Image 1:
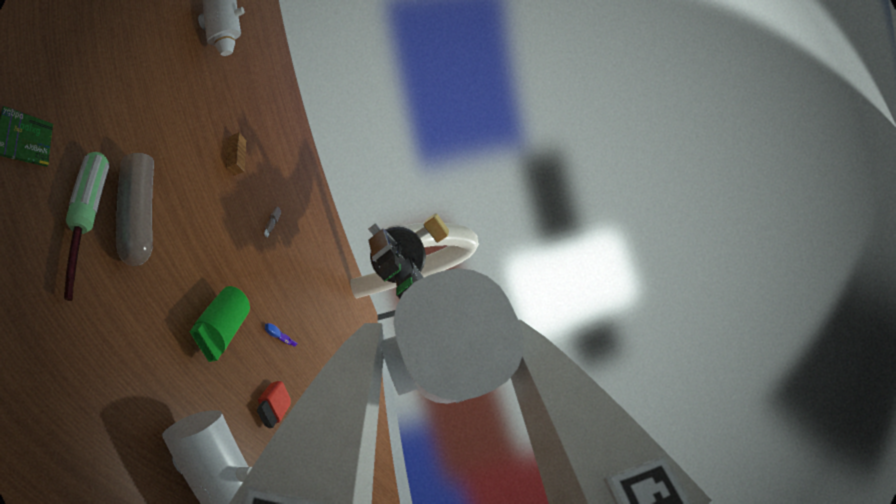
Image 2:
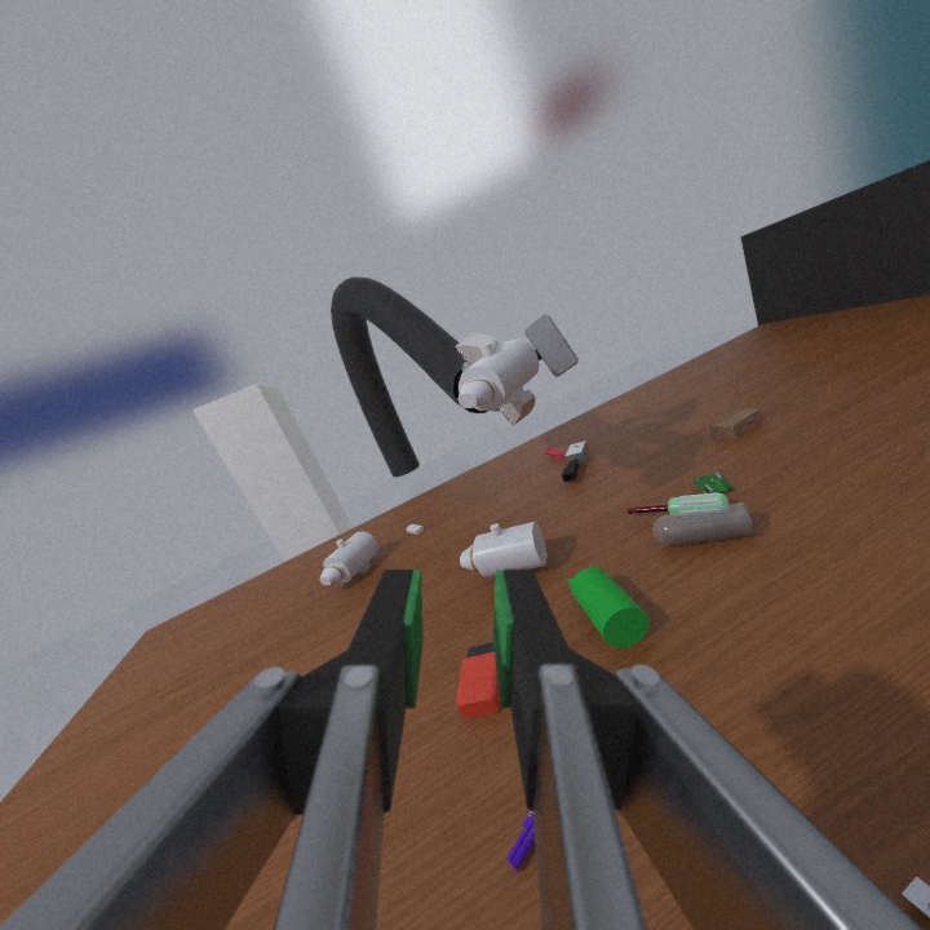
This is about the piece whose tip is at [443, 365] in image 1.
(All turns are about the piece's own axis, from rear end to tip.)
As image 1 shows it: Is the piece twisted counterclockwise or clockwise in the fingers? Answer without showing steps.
Counterclockwise
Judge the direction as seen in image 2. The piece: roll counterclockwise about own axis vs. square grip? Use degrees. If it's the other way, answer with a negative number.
-19
